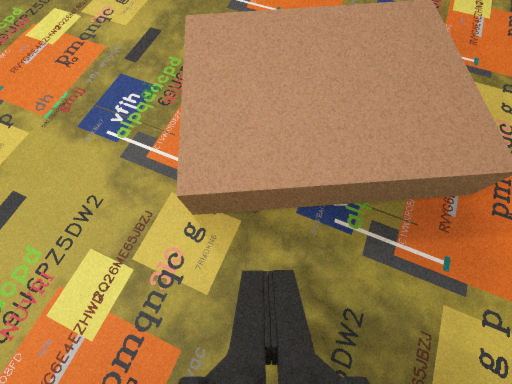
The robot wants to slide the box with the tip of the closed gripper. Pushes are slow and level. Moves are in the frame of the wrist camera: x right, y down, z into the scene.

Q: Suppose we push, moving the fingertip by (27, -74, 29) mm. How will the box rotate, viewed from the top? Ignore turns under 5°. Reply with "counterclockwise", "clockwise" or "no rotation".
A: no rotation
